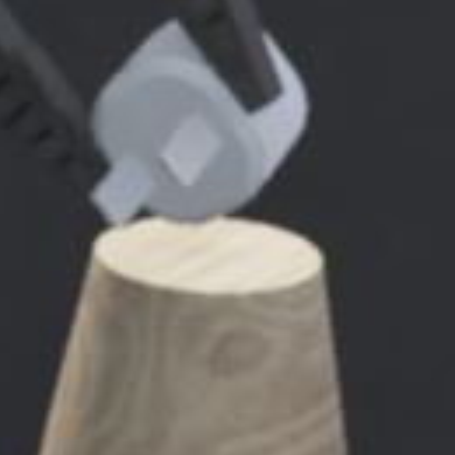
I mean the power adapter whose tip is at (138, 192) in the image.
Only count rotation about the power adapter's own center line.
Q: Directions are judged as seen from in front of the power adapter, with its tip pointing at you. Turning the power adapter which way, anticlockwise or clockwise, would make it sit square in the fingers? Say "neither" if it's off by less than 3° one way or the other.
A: Anticlockwise
